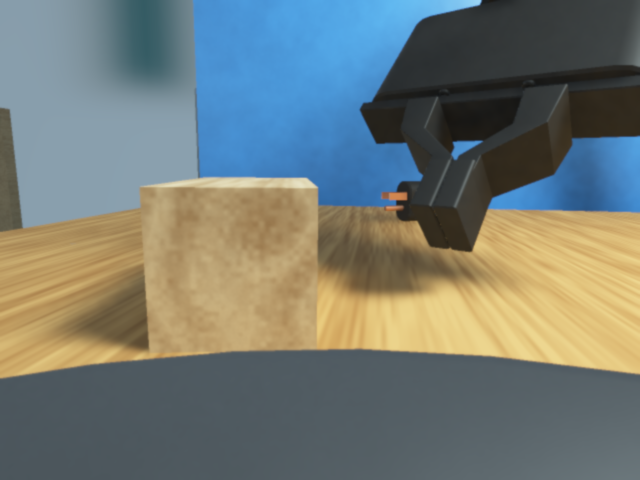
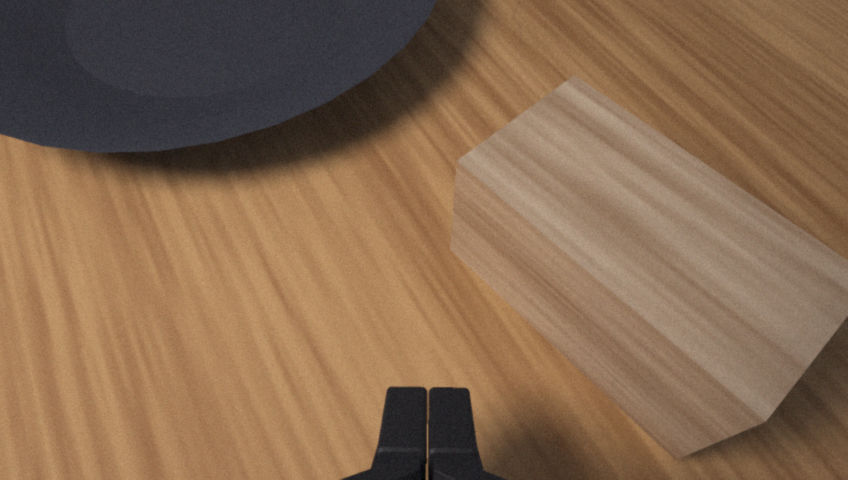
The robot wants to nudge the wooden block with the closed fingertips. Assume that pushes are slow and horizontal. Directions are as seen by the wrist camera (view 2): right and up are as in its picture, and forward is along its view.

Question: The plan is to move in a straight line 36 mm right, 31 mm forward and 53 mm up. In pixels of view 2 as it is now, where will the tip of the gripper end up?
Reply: [557, 206]

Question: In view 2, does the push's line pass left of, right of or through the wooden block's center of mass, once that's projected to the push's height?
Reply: Left of it

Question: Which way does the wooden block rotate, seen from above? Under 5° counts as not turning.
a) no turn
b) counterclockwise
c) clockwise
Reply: c
